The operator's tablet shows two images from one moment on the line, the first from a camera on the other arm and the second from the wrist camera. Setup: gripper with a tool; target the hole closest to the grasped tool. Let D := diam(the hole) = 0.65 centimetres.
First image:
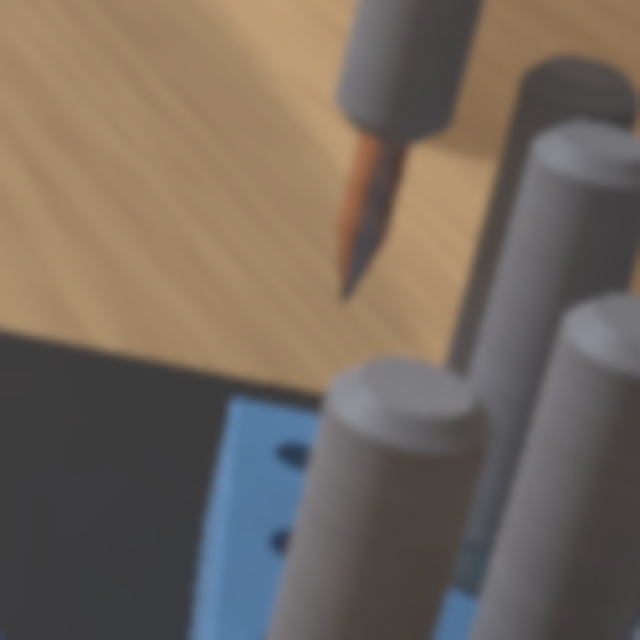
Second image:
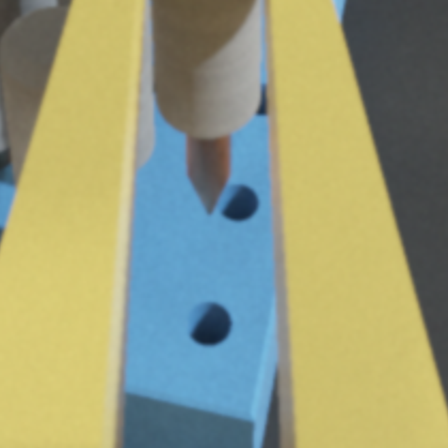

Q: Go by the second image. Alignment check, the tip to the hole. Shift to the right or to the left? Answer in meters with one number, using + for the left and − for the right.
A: 0.000
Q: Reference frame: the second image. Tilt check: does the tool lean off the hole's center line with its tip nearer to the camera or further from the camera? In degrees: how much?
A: 0.3° further
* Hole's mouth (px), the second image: (208, 323)
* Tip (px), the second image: (209, 212)
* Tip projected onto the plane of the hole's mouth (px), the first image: (304, 465)
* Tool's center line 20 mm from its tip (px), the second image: (207, 111)
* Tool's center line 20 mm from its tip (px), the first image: (385, 138)
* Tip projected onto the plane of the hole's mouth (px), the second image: (209, 309)
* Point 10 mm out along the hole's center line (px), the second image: (208, 280)
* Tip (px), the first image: (344, 301)
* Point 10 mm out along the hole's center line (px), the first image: (319, 383)
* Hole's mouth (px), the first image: (302, 456)
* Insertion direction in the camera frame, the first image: [-0.12, 0.88, 0.47]
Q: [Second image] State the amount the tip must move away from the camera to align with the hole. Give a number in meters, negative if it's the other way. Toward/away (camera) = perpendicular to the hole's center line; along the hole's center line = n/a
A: -0.002
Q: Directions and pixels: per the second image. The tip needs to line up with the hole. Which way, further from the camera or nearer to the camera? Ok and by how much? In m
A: 0.002 m nearer
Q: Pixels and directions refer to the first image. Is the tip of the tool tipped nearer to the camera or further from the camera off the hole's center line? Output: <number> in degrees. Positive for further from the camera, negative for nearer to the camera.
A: -0.5
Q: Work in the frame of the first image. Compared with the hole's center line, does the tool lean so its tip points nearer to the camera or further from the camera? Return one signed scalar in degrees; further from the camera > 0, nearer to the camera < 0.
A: -0.5
